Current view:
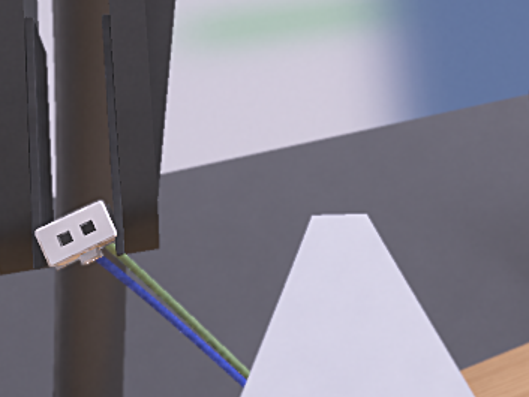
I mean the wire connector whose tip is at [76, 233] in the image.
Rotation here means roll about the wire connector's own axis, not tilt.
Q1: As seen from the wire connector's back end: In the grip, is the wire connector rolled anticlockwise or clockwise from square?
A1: clockwise

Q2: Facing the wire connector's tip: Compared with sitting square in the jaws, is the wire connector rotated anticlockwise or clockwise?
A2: anticlockwise

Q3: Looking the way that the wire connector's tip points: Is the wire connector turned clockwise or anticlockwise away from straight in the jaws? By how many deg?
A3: clockwise, 19 degrees
